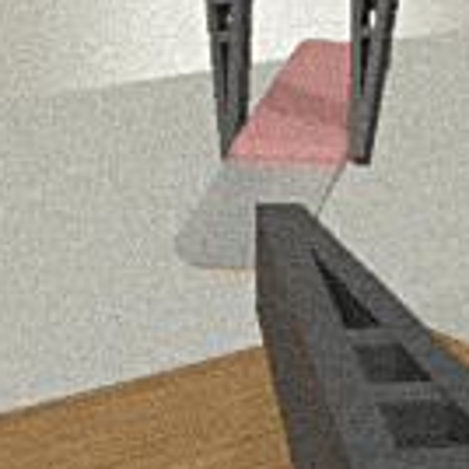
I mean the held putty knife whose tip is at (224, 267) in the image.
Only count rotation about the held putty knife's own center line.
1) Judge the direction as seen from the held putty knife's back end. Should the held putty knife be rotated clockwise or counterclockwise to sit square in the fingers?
Clockwise
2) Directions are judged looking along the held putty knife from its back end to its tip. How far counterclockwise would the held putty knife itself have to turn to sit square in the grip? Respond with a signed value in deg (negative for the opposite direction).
-4
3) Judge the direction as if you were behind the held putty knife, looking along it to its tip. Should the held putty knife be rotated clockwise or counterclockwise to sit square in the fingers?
Clockwise
